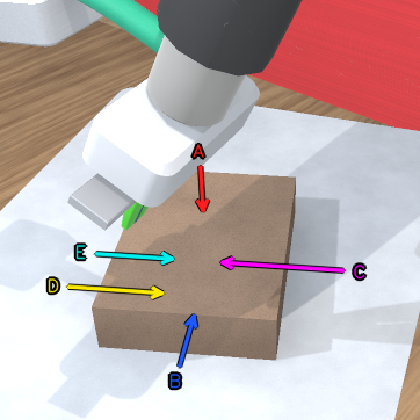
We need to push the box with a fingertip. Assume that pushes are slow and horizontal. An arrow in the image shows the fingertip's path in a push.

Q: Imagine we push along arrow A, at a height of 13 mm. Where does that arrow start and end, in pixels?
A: From (200, 167) to (203, 210)

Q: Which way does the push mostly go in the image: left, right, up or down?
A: down

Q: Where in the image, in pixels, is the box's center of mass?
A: (205, 254)

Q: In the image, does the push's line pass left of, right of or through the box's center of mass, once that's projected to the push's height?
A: Through it

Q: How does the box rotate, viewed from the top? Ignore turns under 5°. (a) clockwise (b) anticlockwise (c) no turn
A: c
